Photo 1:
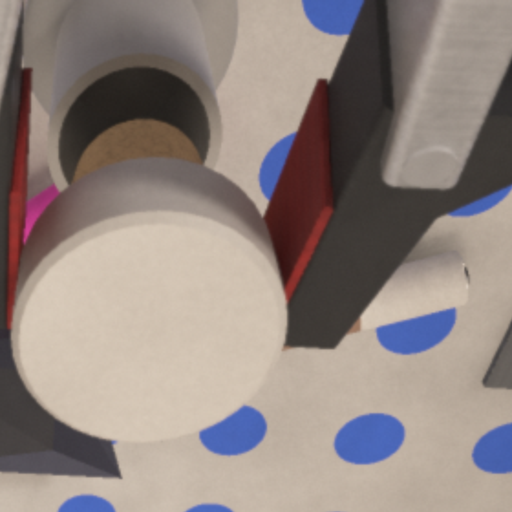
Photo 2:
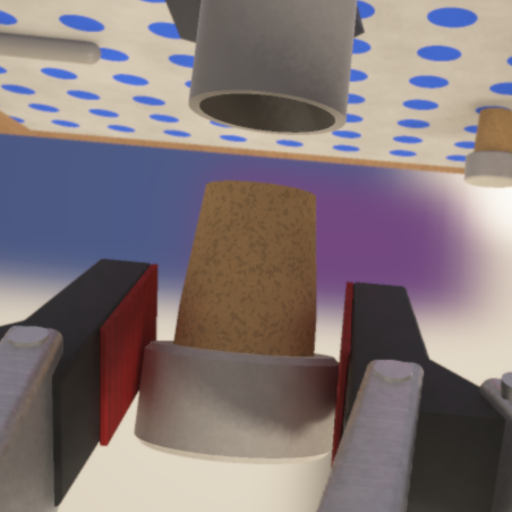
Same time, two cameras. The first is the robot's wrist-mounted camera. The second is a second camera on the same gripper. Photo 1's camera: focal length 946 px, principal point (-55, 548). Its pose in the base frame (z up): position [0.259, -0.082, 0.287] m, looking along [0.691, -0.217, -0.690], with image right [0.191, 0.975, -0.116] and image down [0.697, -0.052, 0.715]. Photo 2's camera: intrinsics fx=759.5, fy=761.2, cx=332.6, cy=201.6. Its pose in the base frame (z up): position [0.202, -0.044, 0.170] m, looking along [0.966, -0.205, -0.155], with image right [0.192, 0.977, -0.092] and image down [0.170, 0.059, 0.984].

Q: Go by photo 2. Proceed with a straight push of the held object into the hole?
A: Yes. It's lined up and straight, so push it straight in.
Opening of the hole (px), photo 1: (133, 145)
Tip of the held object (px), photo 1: (137, 183)
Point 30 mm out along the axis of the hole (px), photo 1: (137, 239)
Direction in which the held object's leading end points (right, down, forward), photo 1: [0.12, -0.72, 0.69]
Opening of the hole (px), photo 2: (267, 114)
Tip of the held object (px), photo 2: (261, 191)
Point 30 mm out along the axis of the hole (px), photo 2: (248, 290)
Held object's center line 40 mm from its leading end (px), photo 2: (235, 436)
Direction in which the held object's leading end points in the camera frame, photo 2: [0.09, -0.98, 0.15]
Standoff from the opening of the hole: 13 mm
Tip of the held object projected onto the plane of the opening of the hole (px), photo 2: (269, 114)
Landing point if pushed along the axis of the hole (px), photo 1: (135, 145)
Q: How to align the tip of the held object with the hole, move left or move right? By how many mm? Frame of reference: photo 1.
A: 0 mm
